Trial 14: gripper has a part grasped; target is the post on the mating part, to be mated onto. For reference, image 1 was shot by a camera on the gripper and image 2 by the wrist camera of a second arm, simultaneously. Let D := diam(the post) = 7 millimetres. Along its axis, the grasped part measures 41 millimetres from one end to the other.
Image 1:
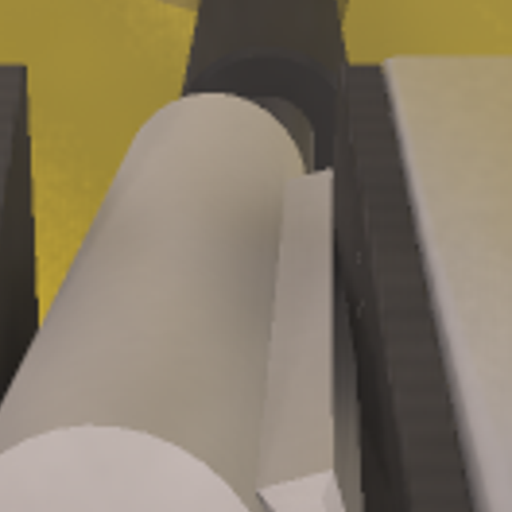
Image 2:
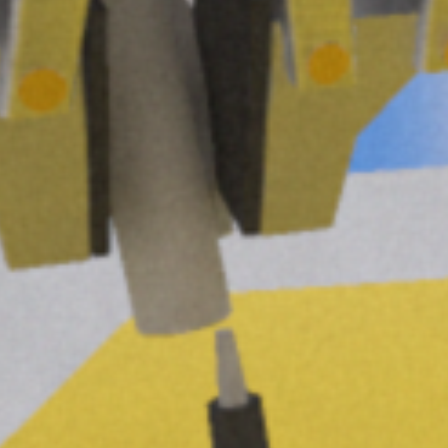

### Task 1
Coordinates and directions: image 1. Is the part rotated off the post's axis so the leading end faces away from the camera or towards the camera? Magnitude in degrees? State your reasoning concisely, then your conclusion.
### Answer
If it were straight, the part would be seen about 21° from end-on
It's seen about 18° from end-on
Its rear end leans 21 - 18 = 3° towards the camera, so its leading end points away from the camera
=> 3° away
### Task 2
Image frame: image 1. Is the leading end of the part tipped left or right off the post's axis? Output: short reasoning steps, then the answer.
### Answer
Leading end at (214, 186)
30 mm back along its center line: (150, 432)
If it were straight, that would be at (183, 483)
The difference has a component of 35.9 px left
At about 26.2 px/mm, that's 35.9 / 26.2 = 1.4 mm
Its rear end leans asin(1.4 / 30) = 3° that way, so its leading end points right
=> right
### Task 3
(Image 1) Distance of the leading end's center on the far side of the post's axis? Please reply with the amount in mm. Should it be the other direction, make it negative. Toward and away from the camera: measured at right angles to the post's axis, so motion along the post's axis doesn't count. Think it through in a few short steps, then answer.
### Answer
Image 1: leading end at (214, 186), post at (267, 263)
Image 2: leading end at (185, 322), post at (223, 330)
Let g be the gap along the axis, d the offset away from image 1's camera, and s the offset to the right in image 1
s ≈ -3.4 mm
In image 1 it looks -4.1 mm out along the axis: 0.39 g + 0.92 d + 0.04 s = -4.1
In image 2 it looks 1.6 mm out along the axis: 0.96 g - 0.28 d + 0.05 s = 1.6
Solving: g = 0.5 mm, d = -4.5 mm
=> -4.5
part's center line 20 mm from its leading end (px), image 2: (148, 148)
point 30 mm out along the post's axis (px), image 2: (184, 60)
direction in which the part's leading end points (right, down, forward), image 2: [0.17, 0.96, 0.24]
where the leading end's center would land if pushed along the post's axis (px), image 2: (185, 326)
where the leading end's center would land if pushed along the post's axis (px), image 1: (214, 183)
